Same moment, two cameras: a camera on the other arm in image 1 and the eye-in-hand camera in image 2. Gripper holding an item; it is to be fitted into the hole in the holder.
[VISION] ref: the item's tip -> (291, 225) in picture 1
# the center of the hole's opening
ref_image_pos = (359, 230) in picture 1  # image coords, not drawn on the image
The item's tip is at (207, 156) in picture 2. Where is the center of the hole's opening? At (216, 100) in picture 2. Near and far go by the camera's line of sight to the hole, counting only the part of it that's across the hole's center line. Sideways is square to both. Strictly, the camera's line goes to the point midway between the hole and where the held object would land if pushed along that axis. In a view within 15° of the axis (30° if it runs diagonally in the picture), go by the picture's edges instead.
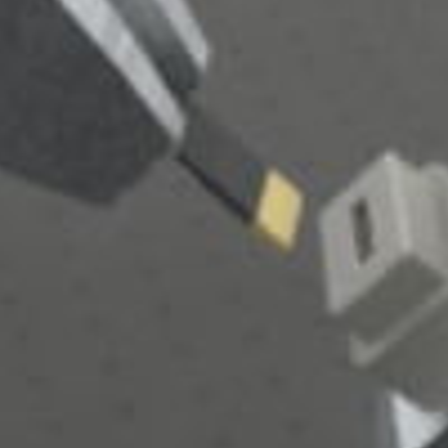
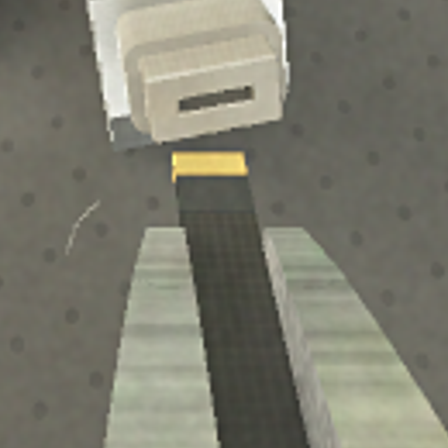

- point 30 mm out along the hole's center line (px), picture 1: (101, 29)
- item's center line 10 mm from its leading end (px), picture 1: (212, 154)
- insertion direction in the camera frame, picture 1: [0.76, 0.50, 0.41]
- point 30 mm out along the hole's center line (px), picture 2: (297, 302)
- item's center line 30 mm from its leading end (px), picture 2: (245, 385)
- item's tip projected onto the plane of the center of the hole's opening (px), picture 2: (200, 136)
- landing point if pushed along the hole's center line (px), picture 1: (320, 248)

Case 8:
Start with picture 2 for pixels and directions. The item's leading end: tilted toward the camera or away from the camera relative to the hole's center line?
away

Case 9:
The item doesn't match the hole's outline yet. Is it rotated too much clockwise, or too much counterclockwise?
It's rotated too much clockwise.

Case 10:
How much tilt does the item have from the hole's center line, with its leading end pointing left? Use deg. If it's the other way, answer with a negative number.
-6.3

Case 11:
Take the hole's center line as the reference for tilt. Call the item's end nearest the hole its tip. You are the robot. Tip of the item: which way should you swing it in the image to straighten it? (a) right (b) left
b

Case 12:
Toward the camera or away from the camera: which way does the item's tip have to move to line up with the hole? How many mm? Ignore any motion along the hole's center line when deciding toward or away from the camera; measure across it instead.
toward, 4.1 mm

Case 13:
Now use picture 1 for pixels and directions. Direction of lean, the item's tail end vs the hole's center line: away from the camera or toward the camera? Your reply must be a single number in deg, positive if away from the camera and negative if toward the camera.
5.5

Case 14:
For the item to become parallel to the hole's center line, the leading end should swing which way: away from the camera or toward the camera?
away
